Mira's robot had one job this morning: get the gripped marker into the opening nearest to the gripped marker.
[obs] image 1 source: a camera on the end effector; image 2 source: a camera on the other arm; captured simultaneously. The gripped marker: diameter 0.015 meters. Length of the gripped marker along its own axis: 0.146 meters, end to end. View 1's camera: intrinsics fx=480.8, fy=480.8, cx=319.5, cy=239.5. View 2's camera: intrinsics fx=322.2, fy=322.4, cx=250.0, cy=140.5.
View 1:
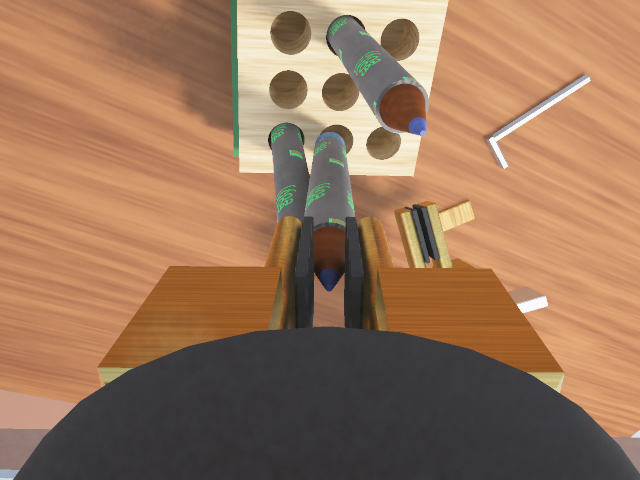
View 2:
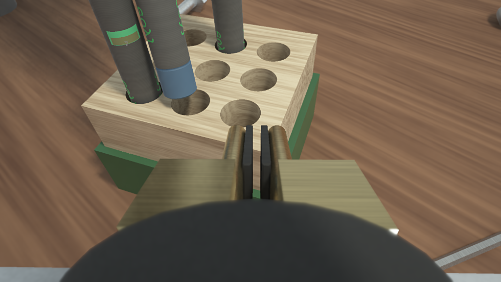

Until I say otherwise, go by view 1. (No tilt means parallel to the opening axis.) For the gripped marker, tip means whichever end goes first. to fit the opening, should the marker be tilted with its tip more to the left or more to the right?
left

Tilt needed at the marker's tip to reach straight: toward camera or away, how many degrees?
Toward, 13°

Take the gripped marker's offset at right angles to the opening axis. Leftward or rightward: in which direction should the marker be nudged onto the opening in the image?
Rightward
